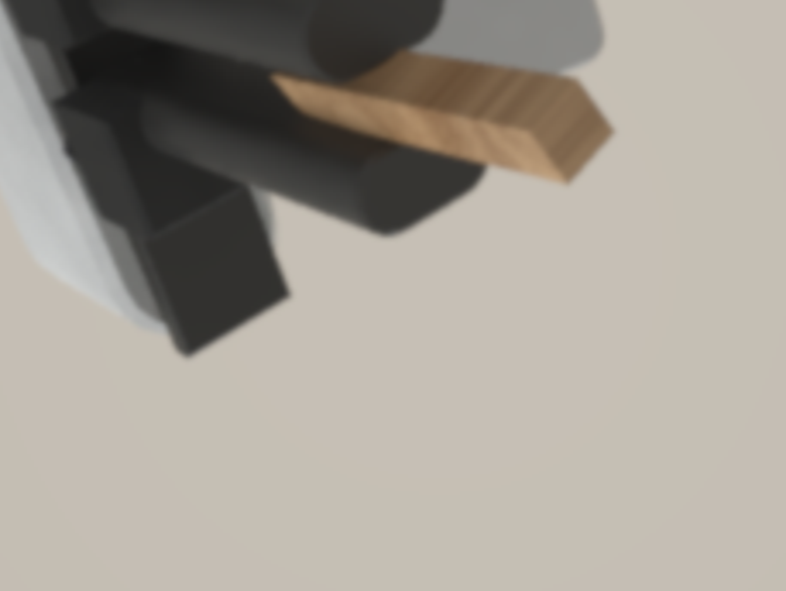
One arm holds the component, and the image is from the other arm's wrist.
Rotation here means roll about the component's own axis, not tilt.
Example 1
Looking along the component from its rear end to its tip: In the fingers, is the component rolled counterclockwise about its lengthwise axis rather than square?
No
